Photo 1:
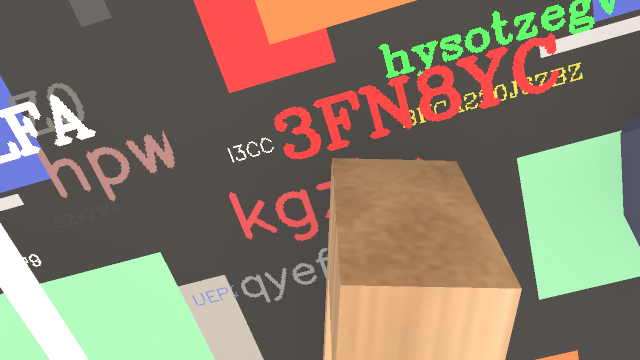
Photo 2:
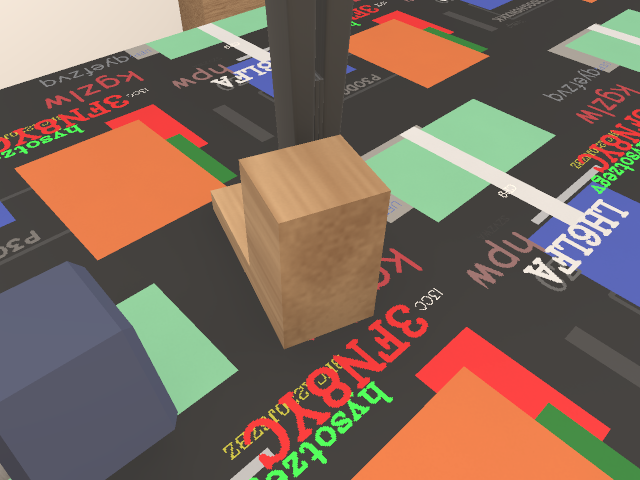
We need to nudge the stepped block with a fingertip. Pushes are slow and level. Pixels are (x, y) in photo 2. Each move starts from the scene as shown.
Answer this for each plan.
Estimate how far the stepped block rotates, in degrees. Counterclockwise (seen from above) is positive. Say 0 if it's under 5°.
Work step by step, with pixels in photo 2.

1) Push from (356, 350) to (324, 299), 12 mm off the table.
Center of mass: (301, 238)
The line of the push goes through the center of mass.
That leaves almost no lever to turn it.
Answer: 0

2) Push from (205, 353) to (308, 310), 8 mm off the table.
Center of mass: (301, 238)
Looking along the push, its line passes 18 mm right of the center of mass.
Pushing on the right turns it counterclockwise.
Answer: 22

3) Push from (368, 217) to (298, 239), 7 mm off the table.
Center of mass: (301, 238)
Looking along the push, its line passes 15 mm right of the center of mass.
Pushing on the right turns it counterclockwise.
Answer: 26
